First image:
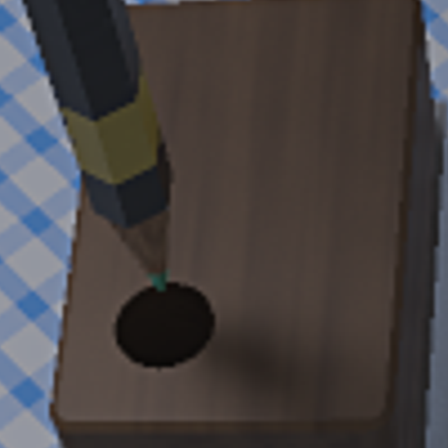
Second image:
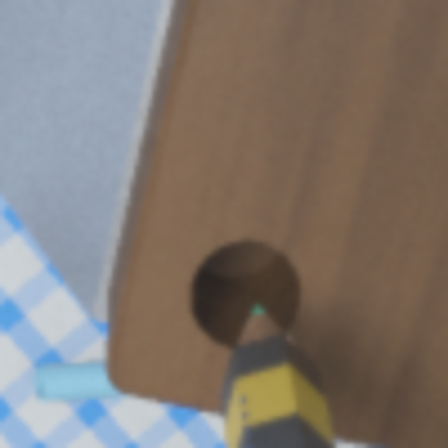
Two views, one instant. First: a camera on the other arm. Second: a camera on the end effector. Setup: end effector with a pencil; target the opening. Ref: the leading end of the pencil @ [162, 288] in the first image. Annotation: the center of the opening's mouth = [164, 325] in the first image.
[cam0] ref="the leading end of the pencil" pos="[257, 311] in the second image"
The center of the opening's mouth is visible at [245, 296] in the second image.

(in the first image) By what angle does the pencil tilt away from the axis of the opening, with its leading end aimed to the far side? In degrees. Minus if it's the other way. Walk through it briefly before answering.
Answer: If it were straight, the pencil would be seen about 35° from end-on
It's seen about 35° from end-on
Its rear end leans 35 - 35 = 0°
=> 0

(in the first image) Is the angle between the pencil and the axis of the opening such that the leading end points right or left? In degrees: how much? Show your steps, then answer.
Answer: Leading end at [162, 288]
30 mm back along its center line: [116, 137]
If it were straight, that would be at [116, 137]
The difference has a component of 0.0 px right
At about 9.35 px/mm, that's 0.0 / 9.35 = 0.0 mm
Its rear end leans asin(0.0 / 30) = 0° that way
=> 0°

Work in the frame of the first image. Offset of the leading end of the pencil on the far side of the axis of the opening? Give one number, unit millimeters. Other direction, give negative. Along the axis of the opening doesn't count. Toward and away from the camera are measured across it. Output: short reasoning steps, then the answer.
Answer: The first image: leading end at [162, 288], opening at [164, 325]
The second image: leading end at [257, 311], opening at [245, 296]
Let g be the gap along the axis, d the offset away from the first image's camera, and s the offset to the right in the first image
s ≈ 1.1 mm
In the first image it looks 4.2 mm out along the axis: 0.56 g + 0.83 d = 4.2
In the second image it looks 1.8 mm out along the axis: 0.33 g - 0.94 d + 0.05 s = 1.8
Solving: g = 6.7 mm, d = 0.5 mm
=> 0.5

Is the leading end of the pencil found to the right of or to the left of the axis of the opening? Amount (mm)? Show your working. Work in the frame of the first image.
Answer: Leading end at [162, 288], opening at [164, 325]
Gap along the axis ≈ 6.8 mm
Pushed straight in, it lands at [171, 319]
Its miss has a component of 8.8 px right
Scale that way ≈ 8.34 px/mm
Offset = 8.8 / 8.34 = 1.1 mm
=> Right, 1.1 mm
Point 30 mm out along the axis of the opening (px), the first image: [119, 181]
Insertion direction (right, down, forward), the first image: [0.28, 0.44, 0.85]
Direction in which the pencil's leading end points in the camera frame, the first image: [0.28, 0.44, 0.85]
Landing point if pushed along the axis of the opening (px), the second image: [254, 290]
